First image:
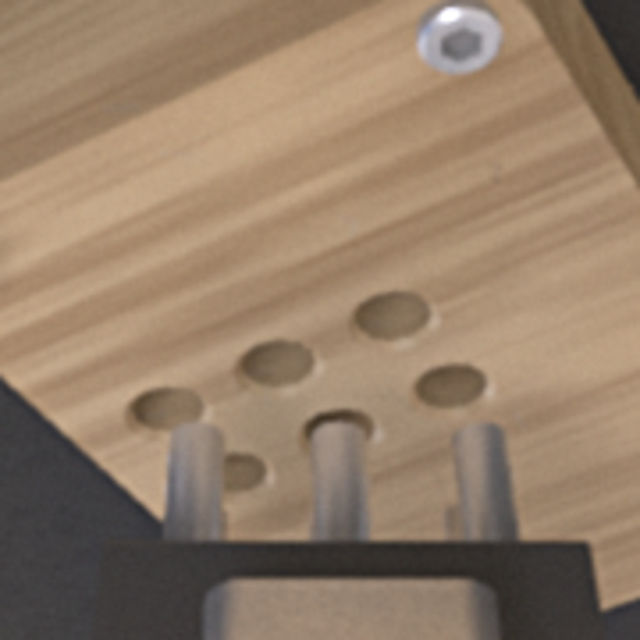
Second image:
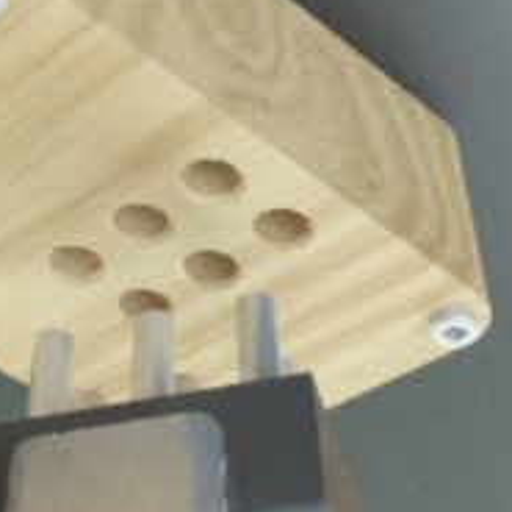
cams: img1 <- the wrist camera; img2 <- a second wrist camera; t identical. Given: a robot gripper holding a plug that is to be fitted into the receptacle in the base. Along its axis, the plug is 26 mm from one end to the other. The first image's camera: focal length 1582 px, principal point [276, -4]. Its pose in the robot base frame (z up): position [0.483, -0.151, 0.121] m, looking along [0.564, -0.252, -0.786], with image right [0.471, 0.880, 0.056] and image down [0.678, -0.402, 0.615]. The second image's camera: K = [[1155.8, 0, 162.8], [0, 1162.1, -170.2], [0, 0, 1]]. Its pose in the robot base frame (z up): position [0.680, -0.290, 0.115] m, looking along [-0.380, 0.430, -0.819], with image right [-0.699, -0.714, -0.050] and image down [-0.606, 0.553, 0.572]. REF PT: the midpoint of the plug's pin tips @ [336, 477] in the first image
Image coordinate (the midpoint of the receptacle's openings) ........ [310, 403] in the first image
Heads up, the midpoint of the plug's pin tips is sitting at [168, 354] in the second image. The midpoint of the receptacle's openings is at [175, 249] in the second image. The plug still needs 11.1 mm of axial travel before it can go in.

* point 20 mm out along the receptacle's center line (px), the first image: [327, 597]
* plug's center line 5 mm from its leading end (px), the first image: [338, 529]
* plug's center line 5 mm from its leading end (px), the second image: [168, 394]
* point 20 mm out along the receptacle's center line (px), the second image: [167, 409]
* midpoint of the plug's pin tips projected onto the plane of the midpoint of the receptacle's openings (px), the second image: [172, 270]
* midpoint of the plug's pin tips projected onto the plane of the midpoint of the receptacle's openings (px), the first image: [326, 375]
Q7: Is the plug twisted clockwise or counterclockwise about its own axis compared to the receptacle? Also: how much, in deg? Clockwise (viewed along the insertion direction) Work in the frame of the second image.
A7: clockwise, 29.6°
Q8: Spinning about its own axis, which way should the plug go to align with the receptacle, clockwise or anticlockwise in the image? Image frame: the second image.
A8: It should go anticlockwise.
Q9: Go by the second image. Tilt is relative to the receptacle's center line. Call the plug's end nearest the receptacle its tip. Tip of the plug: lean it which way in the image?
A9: Right
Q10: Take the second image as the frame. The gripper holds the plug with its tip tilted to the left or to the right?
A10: The tip is tilted to the left.
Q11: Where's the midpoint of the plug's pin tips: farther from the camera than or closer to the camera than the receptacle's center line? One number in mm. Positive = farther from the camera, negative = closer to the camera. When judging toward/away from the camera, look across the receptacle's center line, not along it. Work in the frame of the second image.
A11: 4.3
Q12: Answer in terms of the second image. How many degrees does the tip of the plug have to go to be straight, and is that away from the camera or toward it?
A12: 3.6°, toward the camera
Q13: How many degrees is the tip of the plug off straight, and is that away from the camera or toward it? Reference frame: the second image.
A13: 3.6°, away from the camera
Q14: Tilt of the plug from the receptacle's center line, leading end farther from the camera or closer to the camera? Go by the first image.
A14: closer
